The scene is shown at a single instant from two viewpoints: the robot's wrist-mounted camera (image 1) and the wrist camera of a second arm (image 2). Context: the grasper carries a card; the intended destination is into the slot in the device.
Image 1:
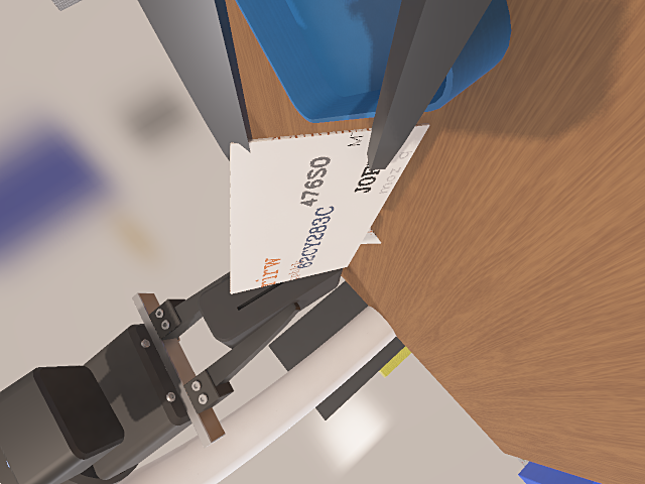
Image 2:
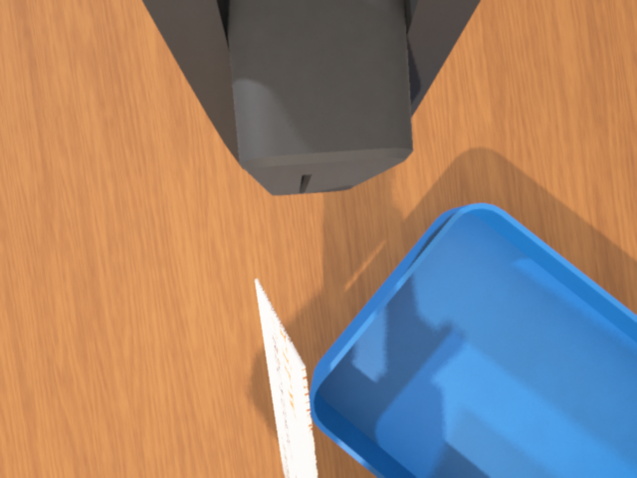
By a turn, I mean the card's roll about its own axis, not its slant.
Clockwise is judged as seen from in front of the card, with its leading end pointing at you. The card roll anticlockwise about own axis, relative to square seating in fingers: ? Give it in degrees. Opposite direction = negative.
-14
